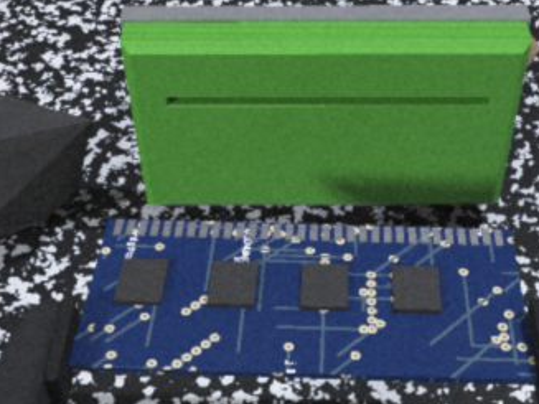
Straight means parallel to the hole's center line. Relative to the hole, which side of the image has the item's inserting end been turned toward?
Right

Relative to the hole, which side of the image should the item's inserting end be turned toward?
Left

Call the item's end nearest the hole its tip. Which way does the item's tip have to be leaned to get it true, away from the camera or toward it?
Toward

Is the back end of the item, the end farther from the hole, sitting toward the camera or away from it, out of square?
Toward the camera

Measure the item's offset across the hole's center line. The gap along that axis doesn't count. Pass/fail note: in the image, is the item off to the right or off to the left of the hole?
Off to the left

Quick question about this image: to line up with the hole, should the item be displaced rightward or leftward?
It should be displaced rightward.

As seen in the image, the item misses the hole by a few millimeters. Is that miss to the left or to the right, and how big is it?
To the left, 4.2 mm

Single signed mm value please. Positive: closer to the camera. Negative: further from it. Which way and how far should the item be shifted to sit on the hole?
-9.3

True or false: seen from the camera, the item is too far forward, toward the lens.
True
